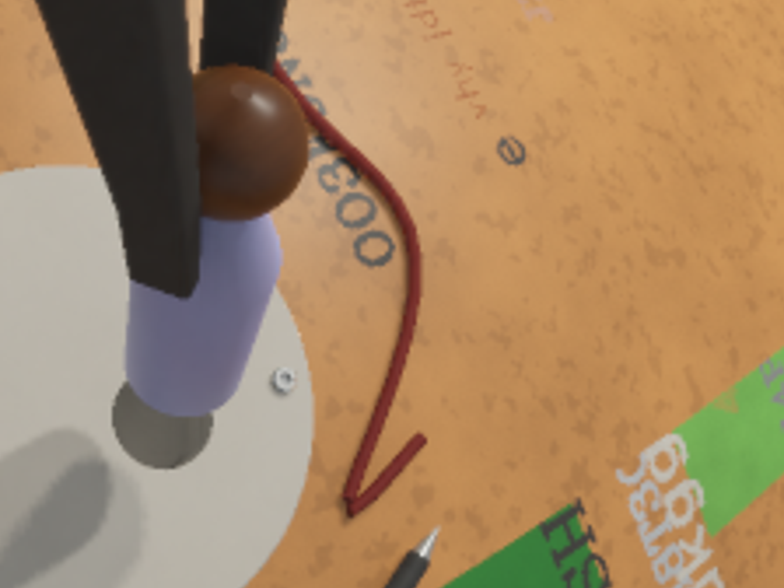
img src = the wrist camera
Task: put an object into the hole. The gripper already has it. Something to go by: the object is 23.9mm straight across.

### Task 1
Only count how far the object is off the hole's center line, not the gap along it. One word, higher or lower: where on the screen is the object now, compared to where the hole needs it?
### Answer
higher
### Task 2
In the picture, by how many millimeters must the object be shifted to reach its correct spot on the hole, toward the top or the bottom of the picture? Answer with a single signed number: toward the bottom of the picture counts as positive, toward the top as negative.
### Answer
+6.1 mm
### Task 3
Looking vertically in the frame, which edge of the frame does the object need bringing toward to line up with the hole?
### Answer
The bottom edge
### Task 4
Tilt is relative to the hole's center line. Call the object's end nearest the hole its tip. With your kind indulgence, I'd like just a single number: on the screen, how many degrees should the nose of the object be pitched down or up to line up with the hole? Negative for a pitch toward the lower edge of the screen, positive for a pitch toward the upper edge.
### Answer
+14°
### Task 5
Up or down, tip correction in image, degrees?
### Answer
Up 14°
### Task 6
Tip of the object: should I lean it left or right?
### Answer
Left.
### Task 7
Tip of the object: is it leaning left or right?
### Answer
Right.
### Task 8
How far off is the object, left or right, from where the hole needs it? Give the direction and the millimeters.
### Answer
4.3 mm left
